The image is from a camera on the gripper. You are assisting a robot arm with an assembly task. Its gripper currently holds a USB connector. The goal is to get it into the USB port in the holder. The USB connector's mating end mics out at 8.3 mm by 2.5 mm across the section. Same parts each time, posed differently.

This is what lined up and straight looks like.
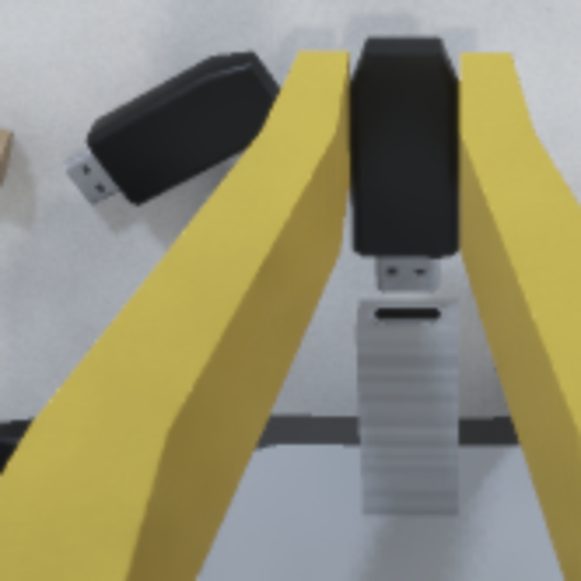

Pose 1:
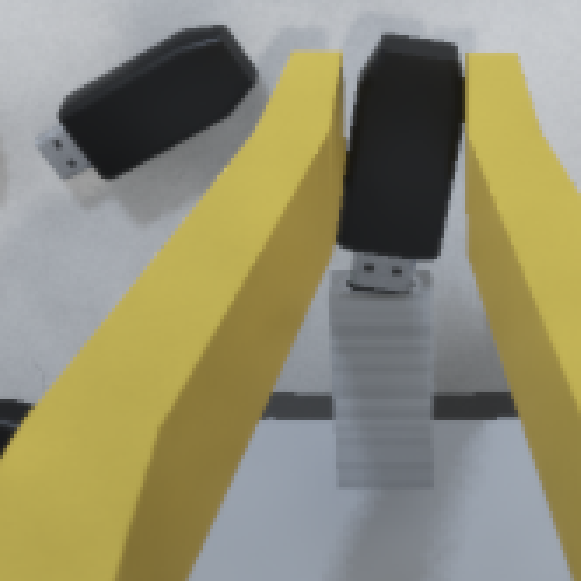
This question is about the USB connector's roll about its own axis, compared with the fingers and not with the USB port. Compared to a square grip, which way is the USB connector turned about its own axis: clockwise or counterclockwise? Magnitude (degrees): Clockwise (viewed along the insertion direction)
0.0°
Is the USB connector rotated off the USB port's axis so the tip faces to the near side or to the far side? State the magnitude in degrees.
Far side, 1.1°
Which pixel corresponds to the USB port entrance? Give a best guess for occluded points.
(380, 284)
